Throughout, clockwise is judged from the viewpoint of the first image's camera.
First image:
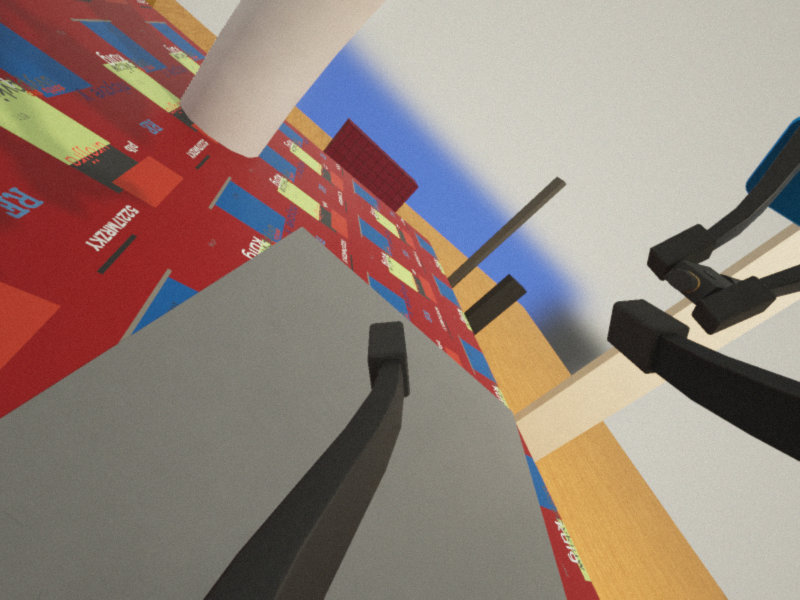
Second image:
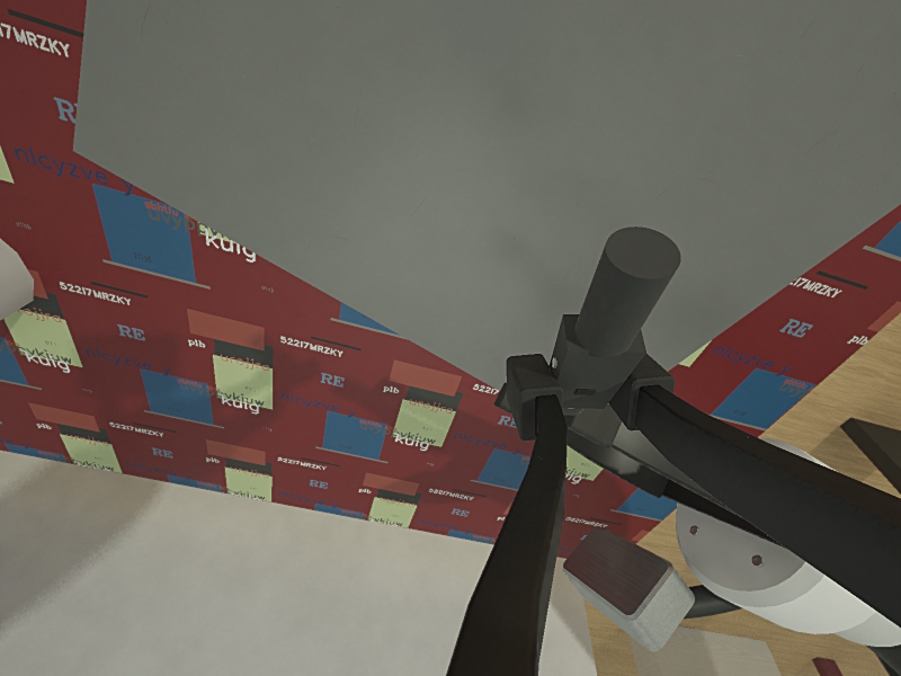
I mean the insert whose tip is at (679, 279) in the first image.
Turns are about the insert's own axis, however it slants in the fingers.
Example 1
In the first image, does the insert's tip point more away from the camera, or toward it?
toward
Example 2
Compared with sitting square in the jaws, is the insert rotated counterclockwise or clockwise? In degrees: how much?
counterclockwise, 8 deg
